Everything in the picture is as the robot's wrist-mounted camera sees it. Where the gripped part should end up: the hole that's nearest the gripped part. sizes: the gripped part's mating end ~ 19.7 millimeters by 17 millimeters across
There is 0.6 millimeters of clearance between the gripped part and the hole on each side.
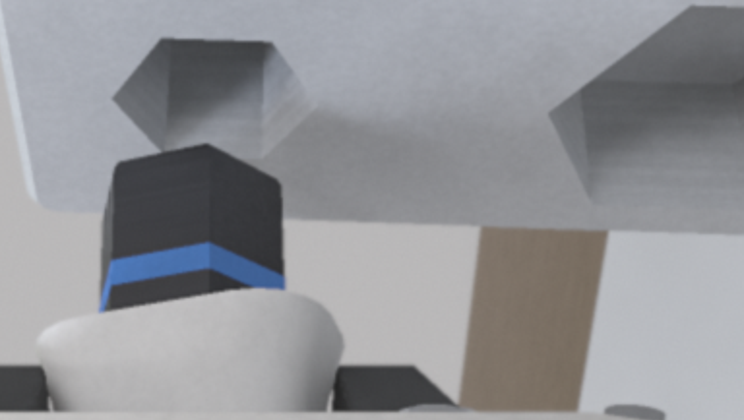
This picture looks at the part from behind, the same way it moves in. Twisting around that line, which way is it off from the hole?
Counterclockwise.
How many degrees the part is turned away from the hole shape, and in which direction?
19° counterclockwise
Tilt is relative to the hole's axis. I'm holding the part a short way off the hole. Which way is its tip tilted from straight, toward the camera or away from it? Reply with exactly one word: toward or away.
toward
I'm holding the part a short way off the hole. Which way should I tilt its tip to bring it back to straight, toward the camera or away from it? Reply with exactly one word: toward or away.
away
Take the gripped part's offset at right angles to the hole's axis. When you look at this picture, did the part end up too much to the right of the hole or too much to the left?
left
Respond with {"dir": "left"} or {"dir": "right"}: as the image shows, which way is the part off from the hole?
{"dir": "left"}
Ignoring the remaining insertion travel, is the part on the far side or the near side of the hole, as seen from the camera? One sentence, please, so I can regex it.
It is on the far side.
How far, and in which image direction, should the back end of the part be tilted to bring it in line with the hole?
2° to the left
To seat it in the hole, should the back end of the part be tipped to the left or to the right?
left
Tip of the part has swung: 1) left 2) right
1
